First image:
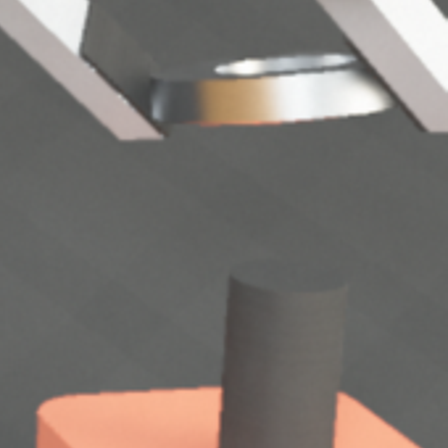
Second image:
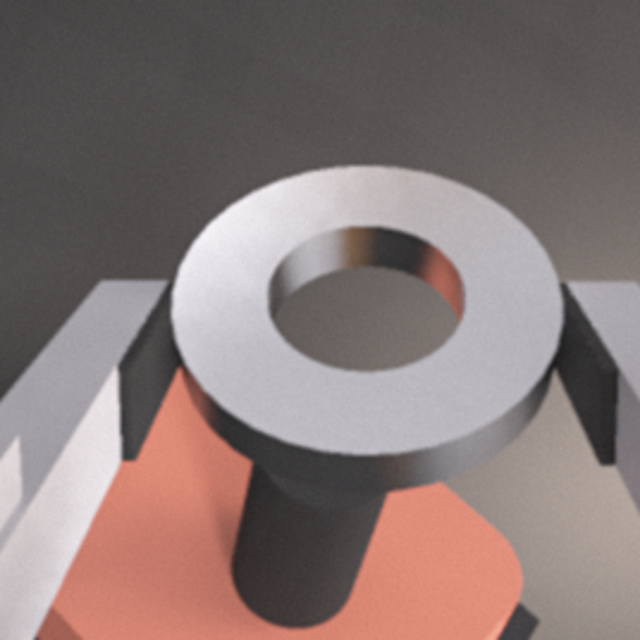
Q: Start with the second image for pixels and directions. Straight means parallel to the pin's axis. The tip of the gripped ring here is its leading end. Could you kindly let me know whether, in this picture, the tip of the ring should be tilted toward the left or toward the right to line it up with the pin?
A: The tip should be tilted toward the left.
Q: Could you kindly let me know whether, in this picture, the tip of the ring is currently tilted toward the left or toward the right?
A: The tip is tilted toward the right.
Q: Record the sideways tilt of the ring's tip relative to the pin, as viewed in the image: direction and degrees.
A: Right, 11°
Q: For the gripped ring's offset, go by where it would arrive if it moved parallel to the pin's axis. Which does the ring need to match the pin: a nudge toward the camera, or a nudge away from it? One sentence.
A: It needs a nudge away from the camera.
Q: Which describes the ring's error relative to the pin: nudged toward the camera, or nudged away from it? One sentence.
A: It's nudged toward the camera.
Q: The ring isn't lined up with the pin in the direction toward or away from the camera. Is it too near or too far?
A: Too near
